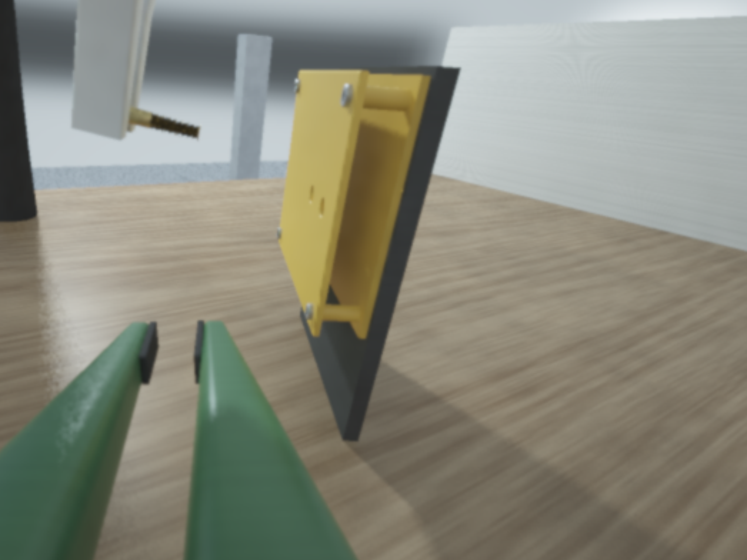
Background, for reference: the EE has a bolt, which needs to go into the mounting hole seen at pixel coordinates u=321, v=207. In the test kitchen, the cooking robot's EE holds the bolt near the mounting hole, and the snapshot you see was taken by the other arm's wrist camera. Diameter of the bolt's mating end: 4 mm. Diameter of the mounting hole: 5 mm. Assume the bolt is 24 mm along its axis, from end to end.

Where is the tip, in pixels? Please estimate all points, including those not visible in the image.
(199, 133)
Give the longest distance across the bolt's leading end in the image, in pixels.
17 px
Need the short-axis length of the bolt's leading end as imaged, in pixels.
0 px
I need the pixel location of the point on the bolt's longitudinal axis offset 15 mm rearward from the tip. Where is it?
(139, 117)
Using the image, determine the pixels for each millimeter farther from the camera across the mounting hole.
0.8
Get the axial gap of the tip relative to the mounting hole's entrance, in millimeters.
36 mm
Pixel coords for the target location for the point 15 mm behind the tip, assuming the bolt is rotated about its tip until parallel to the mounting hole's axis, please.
(138, 129)
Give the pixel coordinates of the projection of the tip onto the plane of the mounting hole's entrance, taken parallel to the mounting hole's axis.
(343, 143)
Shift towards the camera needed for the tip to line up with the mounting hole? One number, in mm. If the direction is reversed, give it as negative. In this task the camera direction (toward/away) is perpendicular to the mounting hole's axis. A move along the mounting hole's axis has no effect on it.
-15
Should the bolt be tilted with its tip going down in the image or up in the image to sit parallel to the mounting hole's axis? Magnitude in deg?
up, 10°
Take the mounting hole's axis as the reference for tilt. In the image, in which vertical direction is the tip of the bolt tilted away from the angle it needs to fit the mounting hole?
Down
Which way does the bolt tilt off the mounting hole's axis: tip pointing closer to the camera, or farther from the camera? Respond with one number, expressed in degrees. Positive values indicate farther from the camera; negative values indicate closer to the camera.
2
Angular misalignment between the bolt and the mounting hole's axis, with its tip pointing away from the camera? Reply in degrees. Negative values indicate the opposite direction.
2
